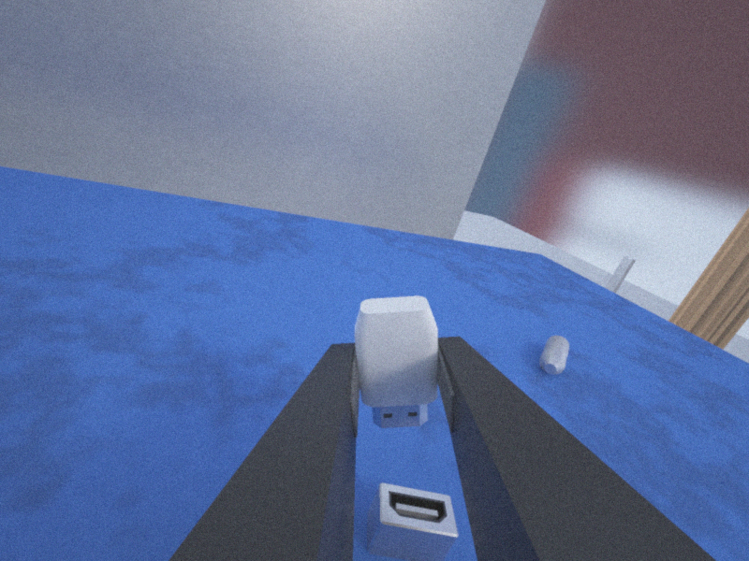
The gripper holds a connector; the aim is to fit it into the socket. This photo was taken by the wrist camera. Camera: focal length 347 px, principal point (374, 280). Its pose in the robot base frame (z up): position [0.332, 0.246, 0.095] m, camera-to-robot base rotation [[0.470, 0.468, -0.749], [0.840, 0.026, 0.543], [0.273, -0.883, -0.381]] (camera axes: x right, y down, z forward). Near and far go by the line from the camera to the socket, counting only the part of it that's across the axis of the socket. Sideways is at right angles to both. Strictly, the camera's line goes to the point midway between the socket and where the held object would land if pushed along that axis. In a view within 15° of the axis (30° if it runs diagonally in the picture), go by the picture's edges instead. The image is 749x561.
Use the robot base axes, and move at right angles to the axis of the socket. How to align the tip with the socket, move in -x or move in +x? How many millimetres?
+x, 13.1 mm
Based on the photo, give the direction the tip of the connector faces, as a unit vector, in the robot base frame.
[0.17, 0.29, -0.94]
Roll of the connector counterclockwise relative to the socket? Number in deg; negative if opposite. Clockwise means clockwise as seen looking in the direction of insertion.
0
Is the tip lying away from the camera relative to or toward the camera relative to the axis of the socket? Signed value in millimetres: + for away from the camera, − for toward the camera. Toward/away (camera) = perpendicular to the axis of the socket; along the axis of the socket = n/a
4.5
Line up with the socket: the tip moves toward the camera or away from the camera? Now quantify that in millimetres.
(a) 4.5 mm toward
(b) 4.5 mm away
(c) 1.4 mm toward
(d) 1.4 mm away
a
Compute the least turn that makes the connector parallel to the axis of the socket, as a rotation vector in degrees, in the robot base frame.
[-17, 10, 0]
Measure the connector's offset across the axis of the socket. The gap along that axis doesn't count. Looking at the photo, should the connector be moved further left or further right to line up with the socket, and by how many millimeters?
Further right, 12.9 mm
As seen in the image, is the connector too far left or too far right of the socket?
Too far left
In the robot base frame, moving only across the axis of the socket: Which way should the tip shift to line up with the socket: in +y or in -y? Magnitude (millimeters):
+y, 3.8 mm
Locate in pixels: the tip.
(400, 421)
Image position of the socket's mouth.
(418, 507)
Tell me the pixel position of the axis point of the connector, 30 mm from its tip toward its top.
(395, 320)
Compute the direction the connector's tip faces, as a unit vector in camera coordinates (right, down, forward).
[0.07, 0.92, 0.39]
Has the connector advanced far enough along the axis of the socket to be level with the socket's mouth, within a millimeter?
No
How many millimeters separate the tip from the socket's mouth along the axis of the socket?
17.6 mm
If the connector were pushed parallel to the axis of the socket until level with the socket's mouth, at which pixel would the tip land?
(381, 467)
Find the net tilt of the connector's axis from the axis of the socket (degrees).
20°
